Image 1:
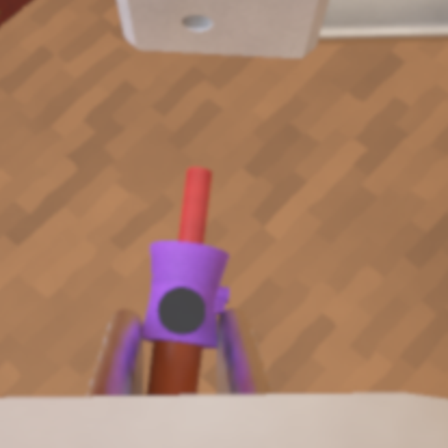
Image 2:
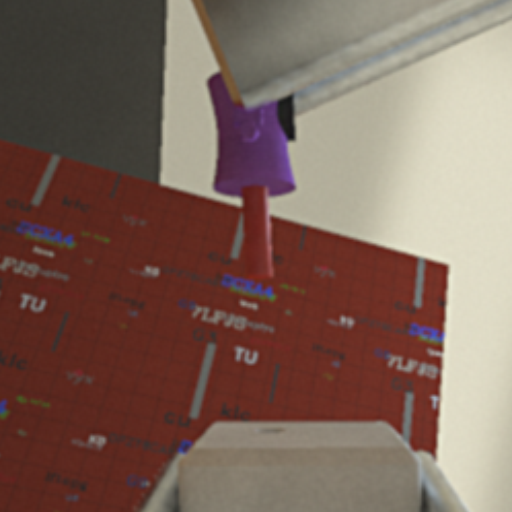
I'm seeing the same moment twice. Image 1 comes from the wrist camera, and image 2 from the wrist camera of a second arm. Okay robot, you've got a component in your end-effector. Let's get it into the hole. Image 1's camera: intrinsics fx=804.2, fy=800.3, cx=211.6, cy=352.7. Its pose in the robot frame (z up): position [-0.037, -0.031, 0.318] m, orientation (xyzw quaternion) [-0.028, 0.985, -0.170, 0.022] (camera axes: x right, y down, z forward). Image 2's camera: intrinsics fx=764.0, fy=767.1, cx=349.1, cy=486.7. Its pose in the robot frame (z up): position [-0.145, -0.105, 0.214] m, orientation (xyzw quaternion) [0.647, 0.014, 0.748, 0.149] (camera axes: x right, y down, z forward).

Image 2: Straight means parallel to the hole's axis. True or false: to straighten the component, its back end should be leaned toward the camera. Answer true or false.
true
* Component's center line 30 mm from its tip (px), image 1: (175, 366)
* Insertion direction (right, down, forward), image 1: [0.05, -0.99, 0.10]
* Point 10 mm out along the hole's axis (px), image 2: (269, 365)
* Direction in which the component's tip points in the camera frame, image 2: [0.03, 0.99, 0.14]
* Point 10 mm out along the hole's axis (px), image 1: (193, 85)
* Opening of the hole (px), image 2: (270, 430)

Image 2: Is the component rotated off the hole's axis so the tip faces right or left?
Right

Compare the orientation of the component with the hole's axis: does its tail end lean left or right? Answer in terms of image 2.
Left
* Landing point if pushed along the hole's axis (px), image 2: (262, 431)
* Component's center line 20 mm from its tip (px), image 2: (251, 133)
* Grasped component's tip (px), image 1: (199, 170)
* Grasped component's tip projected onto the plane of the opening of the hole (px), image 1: (207, 27)
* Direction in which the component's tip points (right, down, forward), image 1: [0.12, -0.99, 0.07]
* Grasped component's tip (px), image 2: (258, 276)
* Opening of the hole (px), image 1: (197, 23)

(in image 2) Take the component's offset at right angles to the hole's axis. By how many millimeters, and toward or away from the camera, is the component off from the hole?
1.6 mm toward the camera.

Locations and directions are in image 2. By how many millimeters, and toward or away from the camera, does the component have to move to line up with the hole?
1.6 mm away from the camera.

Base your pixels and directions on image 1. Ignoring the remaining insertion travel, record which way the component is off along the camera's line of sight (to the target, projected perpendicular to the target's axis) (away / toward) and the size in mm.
Away, 1.2 mm

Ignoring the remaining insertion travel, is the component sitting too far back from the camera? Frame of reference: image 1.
Yes.
